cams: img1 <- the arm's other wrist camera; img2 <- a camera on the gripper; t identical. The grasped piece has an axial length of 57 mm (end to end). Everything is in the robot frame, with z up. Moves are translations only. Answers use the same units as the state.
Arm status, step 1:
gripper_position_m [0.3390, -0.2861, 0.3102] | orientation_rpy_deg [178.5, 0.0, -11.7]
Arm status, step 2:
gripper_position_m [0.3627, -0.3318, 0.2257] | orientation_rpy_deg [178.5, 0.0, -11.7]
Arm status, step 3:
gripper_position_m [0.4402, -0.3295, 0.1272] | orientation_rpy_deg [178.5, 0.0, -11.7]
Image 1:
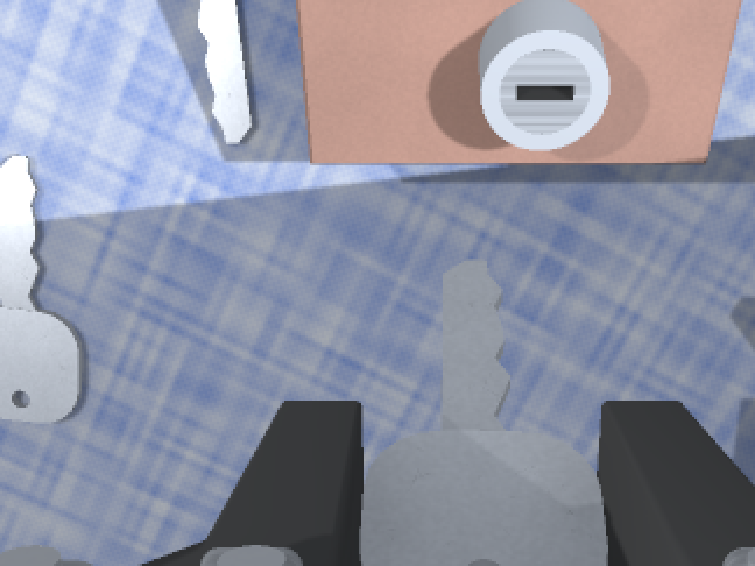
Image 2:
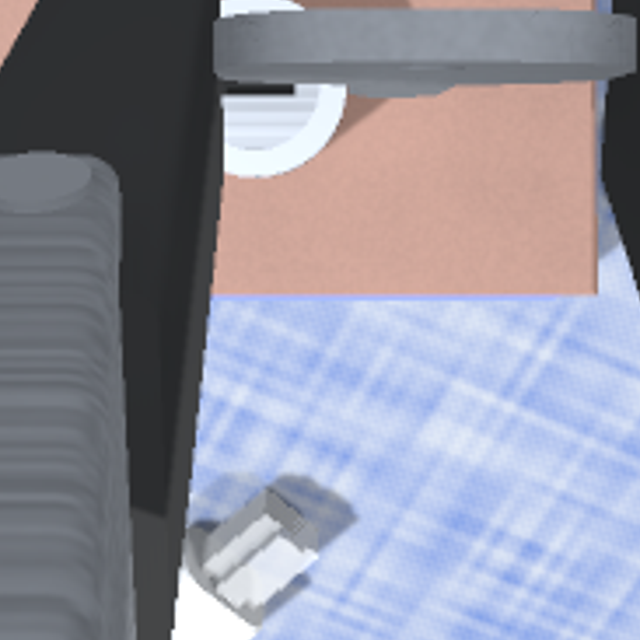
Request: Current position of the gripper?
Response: [0.4402, -0.3295, 0.1272]
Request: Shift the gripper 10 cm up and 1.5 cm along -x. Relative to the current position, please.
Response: [-0.0150, 0.0000, 0.1000]
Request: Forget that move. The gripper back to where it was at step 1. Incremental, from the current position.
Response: [-0.1012, 0.0434, 0.1830]
